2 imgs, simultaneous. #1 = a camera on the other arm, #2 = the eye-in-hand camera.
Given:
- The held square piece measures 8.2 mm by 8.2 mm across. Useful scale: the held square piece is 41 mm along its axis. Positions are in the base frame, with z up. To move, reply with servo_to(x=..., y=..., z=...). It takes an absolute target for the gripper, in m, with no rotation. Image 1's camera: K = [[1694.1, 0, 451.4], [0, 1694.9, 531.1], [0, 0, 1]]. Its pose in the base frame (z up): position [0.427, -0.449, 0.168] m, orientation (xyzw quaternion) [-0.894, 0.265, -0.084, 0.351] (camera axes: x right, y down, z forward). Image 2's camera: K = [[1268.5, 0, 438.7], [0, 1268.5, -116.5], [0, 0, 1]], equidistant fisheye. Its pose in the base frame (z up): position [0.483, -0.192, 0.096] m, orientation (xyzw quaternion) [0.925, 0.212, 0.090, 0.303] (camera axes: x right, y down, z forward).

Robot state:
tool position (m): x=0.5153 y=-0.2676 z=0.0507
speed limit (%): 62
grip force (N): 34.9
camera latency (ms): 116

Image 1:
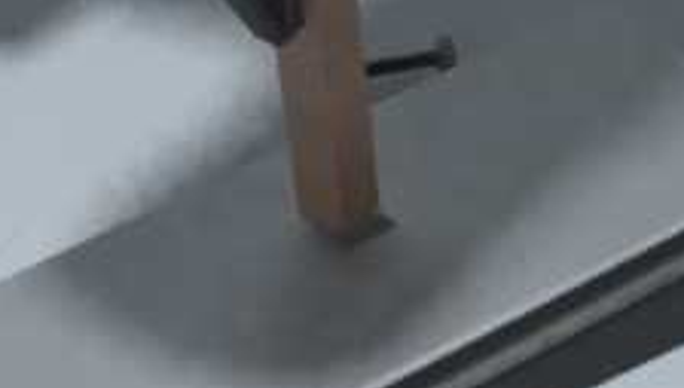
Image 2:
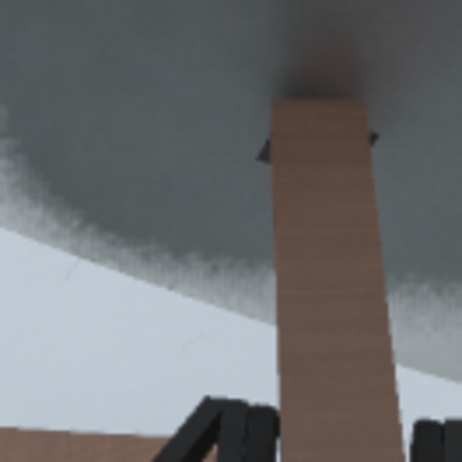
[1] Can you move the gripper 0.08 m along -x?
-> servo_to(x=0.4353, y=-0.2676, z=0.0507)

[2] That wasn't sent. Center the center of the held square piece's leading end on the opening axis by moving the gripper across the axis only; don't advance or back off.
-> servo_to(x=0.5163, y=-0.2702, z=0.0508)
